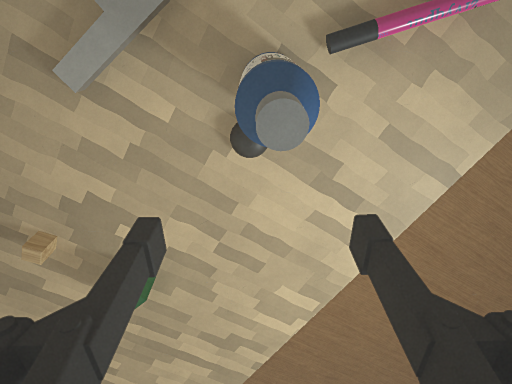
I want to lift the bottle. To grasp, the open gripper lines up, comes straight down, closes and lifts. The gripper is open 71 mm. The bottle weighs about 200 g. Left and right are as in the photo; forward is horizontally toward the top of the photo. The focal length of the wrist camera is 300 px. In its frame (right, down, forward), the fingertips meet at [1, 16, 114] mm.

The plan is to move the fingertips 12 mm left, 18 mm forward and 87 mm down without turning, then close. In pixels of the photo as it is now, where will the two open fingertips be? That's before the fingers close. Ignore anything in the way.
[179, 125] and [296, 123]

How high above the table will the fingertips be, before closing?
117 mm

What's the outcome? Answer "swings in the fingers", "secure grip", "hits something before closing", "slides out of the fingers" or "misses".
hits something before closing

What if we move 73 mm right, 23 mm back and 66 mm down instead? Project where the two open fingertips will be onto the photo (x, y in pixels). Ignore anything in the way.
[317, 200] and [434, 198]

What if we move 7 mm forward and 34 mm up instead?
[126, 290] and [390, 287]

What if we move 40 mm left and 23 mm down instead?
[89, 203] and [248, 201]

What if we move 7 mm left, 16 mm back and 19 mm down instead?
[165, 237] and [319, 235]

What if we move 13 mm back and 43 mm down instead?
[189, 206] and [323, 204]

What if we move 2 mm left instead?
[157, 234] and [344, 232]
